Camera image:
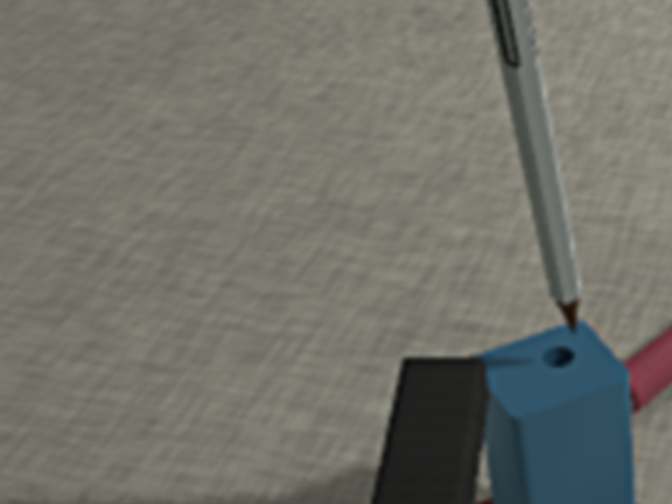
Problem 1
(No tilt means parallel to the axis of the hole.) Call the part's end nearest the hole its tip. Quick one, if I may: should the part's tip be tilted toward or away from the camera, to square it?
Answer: Toward
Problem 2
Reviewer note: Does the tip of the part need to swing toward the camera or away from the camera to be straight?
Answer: The tip needs to swing 17° toward the camera.
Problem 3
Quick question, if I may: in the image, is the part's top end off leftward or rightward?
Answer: It is off 4° leftward.
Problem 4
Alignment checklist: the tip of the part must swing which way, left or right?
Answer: left
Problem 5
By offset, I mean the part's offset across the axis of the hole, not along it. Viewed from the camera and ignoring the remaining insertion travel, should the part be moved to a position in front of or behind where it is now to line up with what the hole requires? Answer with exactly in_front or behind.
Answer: behind
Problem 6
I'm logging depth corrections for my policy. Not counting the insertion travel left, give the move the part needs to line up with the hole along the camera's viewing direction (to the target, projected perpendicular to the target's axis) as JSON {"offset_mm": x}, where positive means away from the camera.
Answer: {"offset_mm": 5}
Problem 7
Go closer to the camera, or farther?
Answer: Farther.
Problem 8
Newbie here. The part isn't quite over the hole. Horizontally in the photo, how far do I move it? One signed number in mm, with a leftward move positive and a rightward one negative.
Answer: +4 mm
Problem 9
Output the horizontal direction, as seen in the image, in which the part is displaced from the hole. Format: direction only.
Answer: right
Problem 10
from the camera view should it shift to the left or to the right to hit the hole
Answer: to the left
